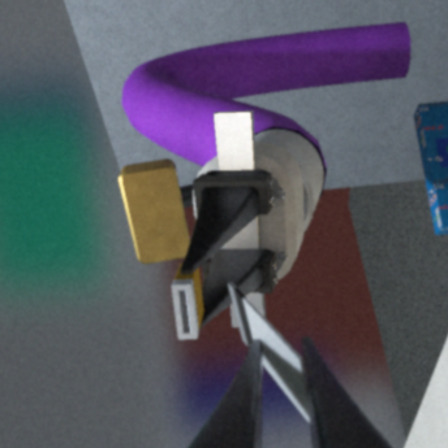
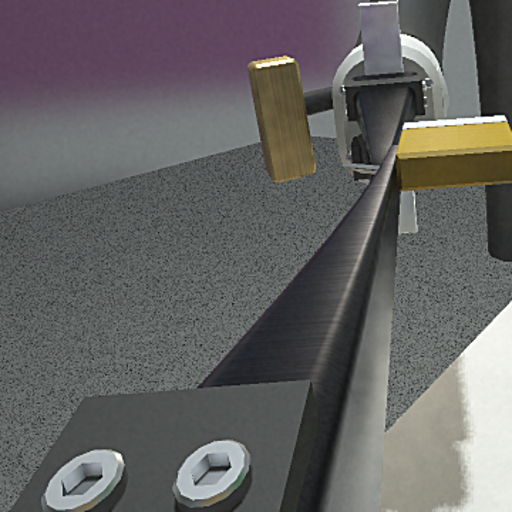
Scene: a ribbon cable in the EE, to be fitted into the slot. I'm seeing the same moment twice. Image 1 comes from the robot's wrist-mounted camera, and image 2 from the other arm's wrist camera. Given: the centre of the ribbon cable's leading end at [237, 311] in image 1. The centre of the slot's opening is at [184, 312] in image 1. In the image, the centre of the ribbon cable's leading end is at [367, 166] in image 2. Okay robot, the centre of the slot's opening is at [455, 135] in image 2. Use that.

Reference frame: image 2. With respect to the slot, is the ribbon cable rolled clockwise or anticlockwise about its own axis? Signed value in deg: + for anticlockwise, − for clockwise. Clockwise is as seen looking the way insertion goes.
9

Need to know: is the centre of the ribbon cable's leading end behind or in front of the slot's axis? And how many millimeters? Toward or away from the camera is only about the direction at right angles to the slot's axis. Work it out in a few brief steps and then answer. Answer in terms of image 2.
Image 2: tip at [367, 166], slot at [455, 135]
Image 1: tip at [237, 311], slot at [184, 312]
Let g be the gap along the axis, d the offset away from image 2's camera, and s the offset to the right in image 2
s ≈ -20.2 mm
In image 2 it looks -7.8 mm out along the axis: 0.25 g - 0.92 d - 0.29 s = -7.8
In image 1 it looks -3.9 mm out along the axis: 0.45 g - 0.57 d + 0.69 s = -3.9
Solving: g = 62.7 mm, d = 31.9 mm
Answer: 31.9 mm behind

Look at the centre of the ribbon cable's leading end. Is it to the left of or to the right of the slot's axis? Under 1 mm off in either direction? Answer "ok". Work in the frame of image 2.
Left

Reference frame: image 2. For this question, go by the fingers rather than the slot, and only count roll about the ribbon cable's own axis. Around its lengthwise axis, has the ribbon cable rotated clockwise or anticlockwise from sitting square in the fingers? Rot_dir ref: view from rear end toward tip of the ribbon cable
Anticlockwise

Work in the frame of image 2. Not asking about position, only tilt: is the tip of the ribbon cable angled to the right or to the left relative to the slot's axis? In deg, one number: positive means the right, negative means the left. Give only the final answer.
-6

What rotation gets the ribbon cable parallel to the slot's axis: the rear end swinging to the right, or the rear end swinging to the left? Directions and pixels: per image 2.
Left

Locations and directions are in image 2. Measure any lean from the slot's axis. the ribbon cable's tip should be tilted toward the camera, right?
no

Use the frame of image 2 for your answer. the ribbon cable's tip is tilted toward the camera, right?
yes
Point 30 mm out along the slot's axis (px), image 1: [171, 353]
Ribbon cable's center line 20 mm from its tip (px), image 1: [268, 347]
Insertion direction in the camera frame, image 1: [0.00, -0.41, 0.91]
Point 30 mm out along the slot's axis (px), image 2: [453, 106]
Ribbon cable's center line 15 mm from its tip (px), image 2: [373, 169]
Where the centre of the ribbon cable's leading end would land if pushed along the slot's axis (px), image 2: [332, 251]
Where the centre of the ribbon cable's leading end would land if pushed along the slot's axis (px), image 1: [246, 232]

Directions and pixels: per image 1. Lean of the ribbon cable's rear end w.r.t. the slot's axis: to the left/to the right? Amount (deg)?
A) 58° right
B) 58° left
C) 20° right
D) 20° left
C

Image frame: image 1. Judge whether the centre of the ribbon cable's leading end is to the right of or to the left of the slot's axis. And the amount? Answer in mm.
14.6 mm right

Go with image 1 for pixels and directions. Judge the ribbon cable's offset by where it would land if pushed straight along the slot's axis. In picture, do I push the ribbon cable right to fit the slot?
No
